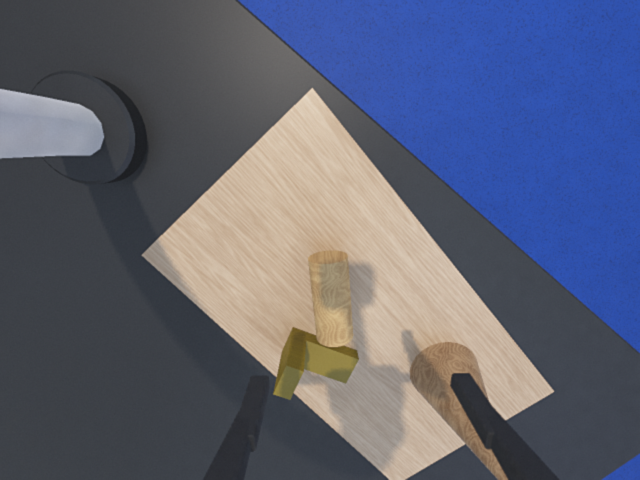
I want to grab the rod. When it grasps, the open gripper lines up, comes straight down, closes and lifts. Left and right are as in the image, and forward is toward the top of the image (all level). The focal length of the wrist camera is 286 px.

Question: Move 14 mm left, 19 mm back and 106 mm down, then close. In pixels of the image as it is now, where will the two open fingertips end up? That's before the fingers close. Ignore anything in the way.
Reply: [275, 311] and [382, 310]

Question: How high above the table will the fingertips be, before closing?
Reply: 41 mm

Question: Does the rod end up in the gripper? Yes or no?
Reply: No

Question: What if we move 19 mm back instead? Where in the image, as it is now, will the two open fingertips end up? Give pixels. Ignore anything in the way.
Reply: [271, 410] and [446, 408]

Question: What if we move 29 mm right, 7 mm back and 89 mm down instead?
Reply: [322, 309] and [438, 307]

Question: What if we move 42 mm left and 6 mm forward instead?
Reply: [190, 371] and [372, 369]

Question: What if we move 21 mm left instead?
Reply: [230, 381] and [410, 379]

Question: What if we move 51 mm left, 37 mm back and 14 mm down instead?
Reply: [194, 413] and [350, 411]

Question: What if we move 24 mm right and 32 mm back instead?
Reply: [314, 428] and [485, 426]

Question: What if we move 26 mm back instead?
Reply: [271, 419] and [444, 417]
